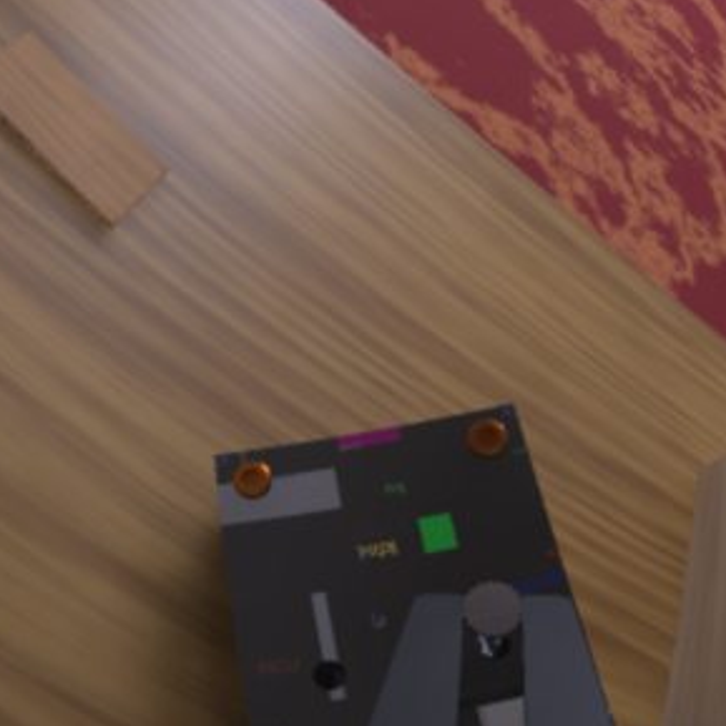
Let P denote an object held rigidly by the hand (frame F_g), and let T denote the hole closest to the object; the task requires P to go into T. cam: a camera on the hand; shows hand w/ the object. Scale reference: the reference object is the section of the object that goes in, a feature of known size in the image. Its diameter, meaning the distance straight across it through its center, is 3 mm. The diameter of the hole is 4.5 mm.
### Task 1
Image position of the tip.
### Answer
(488, 645)
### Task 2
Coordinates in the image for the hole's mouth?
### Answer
(494, 644)
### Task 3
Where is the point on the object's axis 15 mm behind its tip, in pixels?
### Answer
(492, 612)
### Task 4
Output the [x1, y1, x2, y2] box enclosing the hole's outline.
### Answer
[477, 629, 511, 659]
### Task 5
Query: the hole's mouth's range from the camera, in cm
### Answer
14.4 cm
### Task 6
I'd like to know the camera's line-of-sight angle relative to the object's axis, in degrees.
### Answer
16 deg
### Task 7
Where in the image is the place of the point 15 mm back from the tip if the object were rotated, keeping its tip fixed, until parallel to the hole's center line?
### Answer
(487, 617)
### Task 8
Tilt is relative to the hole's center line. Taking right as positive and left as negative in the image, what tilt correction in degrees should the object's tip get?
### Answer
2°
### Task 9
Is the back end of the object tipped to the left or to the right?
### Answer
right
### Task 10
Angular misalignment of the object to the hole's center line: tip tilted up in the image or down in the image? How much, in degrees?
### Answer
down, 2 deg
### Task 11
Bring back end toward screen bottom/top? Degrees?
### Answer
Toward screen bottom, 2°
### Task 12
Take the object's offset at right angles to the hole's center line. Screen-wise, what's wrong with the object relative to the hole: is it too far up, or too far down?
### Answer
It's too far down on the screen.
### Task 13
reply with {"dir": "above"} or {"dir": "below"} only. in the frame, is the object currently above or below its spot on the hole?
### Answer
{"dir": "below"}
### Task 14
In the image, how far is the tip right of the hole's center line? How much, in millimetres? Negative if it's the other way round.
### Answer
-0.9
